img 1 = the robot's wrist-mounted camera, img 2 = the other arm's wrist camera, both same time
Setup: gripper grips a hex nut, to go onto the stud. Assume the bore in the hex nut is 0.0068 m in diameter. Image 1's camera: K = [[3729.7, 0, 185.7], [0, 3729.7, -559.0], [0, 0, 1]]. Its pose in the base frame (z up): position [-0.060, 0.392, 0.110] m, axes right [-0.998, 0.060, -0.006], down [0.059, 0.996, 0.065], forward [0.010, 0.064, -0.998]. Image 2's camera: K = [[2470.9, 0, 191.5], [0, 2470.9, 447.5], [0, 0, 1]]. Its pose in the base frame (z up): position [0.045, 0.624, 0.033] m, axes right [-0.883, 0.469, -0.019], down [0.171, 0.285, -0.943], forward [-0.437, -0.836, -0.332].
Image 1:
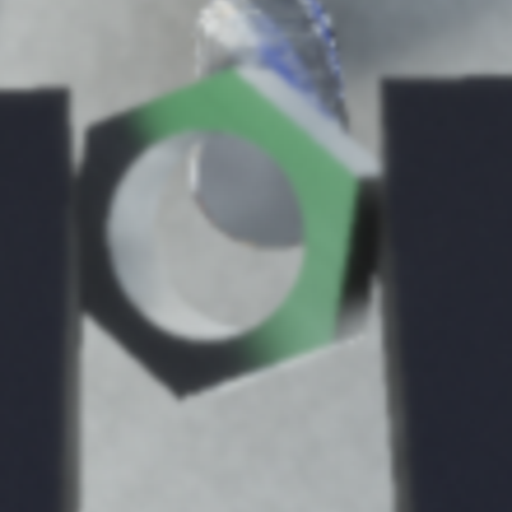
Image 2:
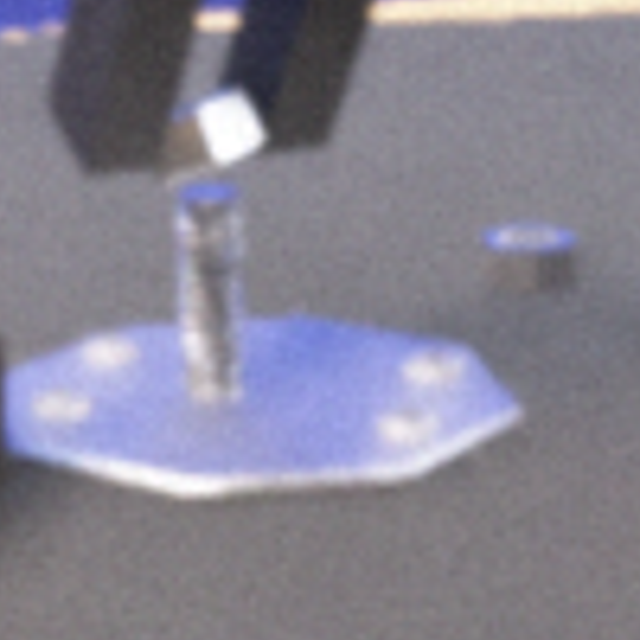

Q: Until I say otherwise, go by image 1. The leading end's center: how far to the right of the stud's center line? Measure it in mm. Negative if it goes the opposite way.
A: -1.0

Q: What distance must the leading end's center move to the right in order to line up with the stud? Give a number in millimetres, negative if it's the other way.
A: +1.0
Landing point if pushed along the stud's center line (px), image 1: (247, 205)
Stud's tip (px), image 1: (272, 171)
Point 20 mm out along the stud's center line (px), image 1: (283, 343)
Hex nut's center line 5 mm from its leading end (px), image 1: (207, 233)
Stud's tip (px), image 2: (209, 191)

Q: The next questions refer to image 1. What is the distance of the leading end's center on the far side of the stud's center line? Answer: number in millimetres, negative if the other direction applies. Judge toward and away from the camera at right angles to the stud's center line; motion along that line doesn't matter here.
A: +1.2

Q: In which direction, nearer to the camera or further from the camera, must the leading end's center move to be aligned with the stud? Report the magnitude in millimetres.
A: Nearer, 1.2 mm
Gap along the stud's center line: 3.1 mm
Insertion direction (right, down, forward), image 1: [0.01, -0.06, 1.00]
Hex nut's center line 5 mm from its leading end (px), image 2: (185, 111)

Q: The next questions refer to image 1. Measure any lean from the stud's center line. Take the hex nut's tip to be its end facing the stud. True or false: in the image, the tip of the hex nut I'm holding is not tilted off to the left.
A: True

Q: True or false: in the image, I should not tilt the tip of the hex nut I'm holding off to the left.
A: False
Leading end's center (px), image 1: (247, 229)

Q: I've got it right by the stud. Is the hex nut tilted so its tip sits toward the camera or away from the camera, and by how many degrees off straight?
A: Tip away from the camera, 15°

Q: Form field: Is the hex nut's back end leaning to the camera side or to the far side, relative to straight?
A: The back end leans 15° to the camera side.

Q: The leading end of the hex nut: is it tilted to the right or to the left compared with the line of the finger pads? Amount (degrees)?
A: Right, 16 degrees
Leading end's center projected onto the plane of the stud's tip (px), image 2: (206, 195)
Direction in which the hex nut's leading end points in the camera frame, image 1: [0.29, 0.17, 0.94]
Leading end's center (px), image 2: (206, 162)
